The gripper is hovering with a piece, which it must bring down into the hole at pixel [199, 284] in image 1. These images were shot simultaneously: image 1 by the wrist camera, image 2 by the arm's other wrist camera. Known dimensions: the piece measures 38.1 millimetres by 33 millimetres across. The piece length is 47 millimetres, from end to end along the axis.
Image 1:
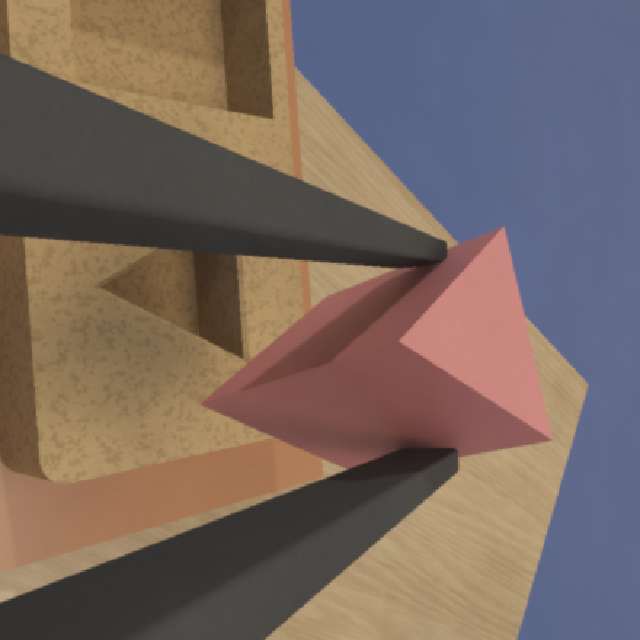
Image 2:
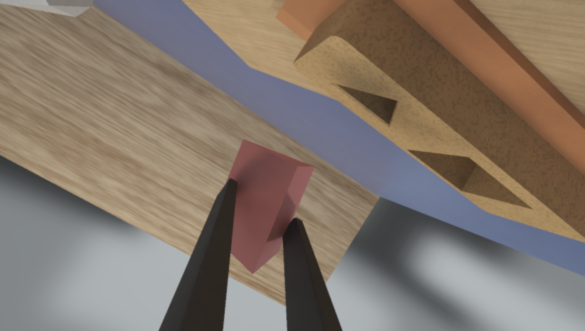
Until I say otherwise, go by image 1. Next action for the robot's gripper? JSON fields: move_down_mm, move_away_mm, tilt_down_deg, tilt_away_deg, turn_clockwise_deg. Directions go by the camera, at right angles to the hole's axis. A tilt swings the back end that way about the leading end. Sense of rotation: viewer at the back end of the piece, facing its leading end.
{"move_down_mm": -24.0, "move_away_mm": 5.1, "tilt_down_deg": 12, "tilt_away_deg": -4, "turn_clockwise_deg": -1}
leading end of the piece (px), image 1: (301, 390)
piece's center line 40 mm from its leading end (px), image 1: (457, 344)
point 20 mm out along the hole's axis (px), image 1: (246, 278)
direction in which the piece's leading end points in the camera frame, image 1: [-0.80, 0.26, 0.54]
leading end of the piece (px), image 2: (285, 157)
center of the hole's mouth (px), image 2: (371, 104)
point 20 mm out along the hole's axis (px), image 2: (349, 138)
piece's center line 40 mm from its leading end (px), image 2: (252, 236)
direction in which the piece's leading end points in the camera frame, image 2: [0.38, -0.92, -0.09]
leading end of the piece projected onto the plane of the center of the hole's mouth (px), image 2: (338, 73)
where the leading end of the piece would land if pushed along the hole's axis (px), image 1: (183, 386)
